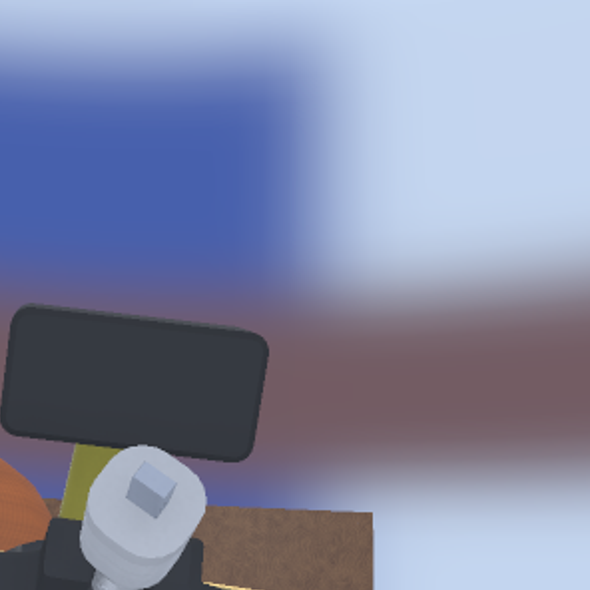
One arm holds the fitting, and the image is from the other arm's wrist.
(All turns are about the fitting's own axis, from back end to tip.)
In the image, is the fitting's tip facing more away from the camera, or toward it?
toward
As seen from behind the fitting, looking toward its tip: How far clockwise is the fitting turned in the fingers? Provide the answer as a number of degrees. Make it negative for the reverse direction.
-30
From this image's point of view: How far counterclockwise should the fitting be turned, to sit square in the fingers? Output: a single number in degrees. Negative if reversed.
30
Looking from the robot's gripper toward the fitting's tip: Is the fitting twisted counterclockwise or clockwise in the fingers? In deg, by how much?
30° counterclockwise
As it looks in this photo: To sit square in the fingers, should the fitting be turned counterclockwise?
yes
